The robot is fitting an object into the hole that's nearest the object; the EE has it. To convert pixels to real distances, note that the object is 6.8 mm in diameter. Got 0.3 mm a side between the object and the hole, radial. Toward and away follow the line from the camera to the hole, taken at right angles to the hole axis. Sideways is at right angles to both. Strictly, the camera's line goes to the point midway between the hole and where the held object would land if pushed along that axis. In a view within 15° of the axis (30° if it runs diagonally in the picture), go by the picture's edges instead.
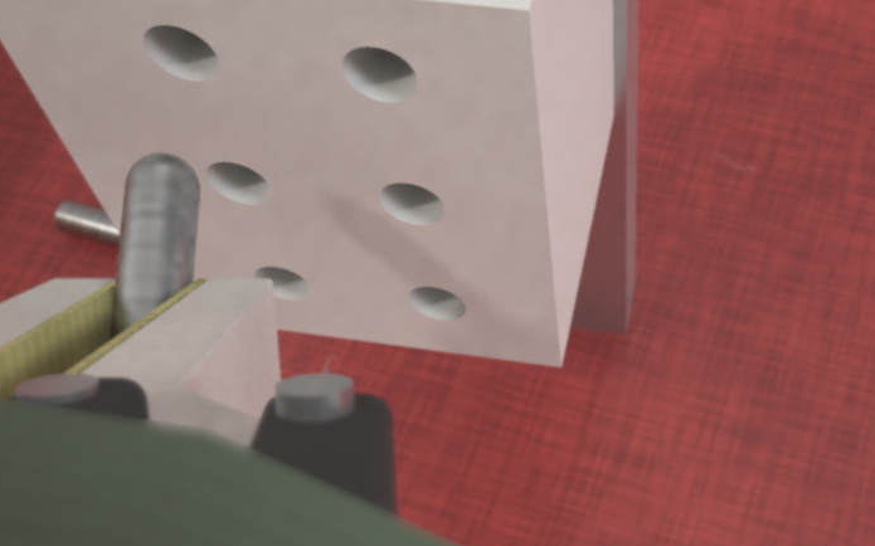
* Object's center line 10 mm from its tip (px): (157, 255)
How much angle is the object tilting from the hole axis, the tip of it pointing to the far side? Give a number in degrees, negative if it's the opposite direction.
-9
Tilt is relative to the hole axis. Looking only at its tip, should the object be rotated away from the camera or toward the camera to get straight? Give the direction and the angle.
Away from the camera, 9°
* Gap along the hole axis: 8.6 mm
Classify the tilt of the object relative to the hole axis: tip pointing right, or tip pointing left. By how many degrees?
16 degrees left
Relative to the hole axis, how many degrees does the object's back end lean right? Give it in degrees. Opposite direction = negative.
16
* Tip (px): (166, 156)
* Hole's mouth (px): (181, 53)
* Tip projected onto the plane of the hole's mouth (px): (195, 89)
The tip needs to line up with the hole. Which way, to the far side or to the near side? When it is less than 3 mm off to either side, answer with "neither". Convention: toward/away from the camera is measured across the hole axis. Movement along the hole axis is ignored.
Near side
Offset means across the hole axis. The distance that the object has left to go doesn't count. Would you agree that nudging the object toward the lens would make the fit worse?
No
